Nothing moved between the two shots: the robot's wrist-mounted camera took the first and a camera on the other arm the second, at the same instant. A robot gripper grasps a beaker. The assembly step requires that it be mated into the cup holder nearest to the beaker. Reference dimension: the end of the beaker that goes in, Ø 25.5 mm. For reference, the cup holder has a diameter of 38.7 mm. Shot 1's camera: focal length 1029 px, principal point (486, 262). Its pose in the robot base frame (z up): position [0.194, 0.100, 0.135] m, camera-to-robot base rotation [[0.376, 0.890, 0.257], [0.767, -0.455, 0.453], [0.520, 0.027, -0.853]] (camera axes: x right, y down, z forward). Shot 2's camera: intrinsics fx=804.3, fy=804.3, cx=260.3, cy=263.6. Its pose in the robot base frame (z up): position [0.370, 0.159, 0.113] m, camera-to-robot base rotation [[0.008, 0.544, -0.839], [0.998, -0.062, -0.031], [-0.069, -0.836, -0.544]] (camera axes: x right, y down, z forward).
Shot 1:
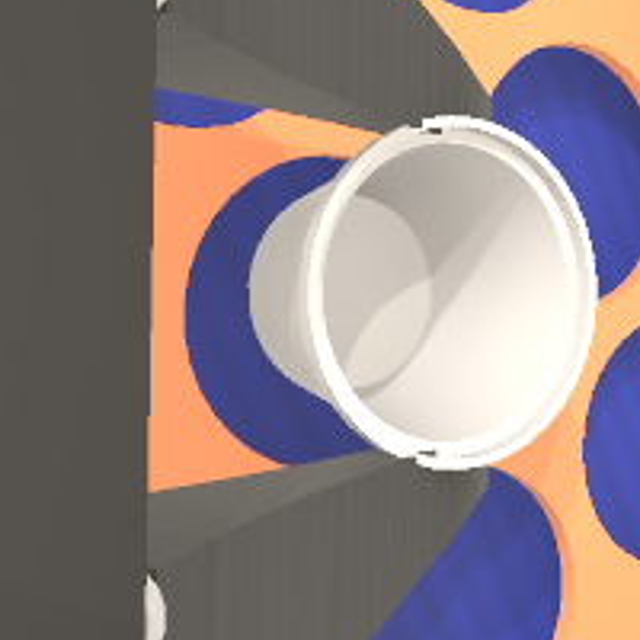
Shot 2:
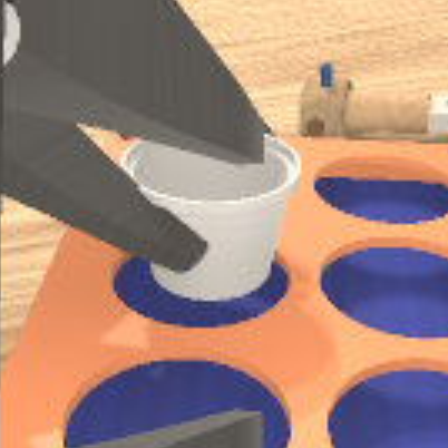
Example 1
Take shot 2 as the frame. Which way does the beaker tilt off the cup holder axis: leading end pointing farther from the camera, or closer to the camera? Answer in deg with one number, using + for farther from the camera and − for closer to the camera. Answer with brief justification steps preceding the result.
If it were straight, the beaker would be seen about 57° from end-on
It's seen about 57° from end-on
Its rear end leans 57 - 57 = 0°
Answer: 0
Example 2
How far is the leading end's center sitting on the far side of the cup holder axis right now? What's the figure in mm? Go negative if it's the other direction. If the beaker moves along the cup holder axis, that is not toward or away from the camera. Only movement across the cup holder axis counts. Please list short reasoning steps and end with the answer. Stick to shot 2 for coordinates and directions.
Shot 2: leading end at (211, 266), cup holder at (201, 273)
Shot 1: leading end at (346, 291), cup holder at (337, 312)
Let g be the gap along the axis, d the offset away from shot 2's camera, and s the offset to the right in shot 2
s ≈ 2.0 mm
In shot 2 it looks 1.5 mm out along the axis: 0.83 g + 0.56 d = 1.5
In shot 1 it looks -2.5 mm across the axis (down is positive): -0.83 d - 0.55 s = -2.5
Solving: g = 0.7 mm, d = 1.7 mm
Answer: 1.7
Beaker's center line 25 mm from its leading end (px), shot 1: (465, 291)
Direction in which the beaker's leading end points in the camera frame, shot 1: [-0.60, 0.02, 0.80]
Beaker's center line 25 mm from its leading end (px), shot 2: (211, 162)
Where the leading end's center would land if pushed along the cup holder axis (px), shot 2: (211, 268)
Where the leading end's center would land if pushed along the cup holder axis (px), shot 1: (343, 291)
